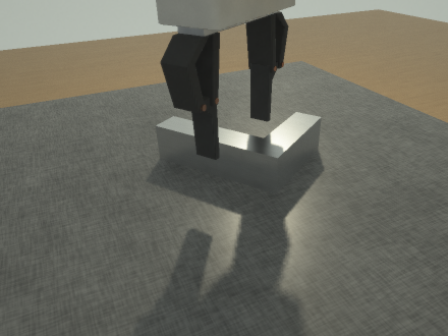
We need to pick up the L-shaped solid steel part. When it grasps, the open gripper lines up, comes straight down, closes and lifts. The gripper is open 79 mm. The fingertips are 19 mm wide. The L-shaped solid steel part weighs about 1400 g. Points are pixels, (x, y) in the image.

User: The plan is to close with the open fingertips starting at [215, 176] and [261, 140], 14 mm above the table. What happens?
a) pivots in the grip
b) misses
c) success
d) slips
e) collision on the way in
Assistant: c
